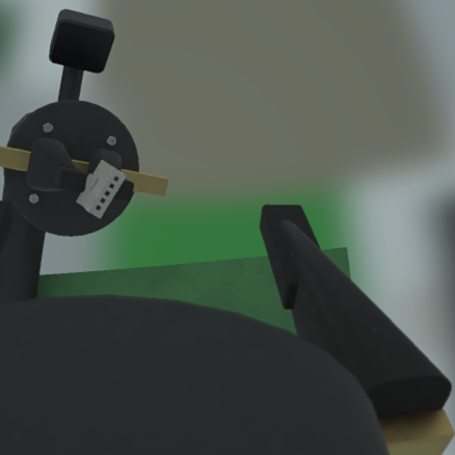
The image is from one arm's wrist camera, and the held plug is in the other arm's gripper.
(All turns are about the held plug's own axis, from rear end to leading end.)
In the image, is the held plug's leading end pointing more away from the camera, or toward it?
toward

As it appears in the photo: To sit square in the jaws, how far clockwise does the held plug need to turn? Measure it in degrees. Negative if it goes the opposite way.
-21
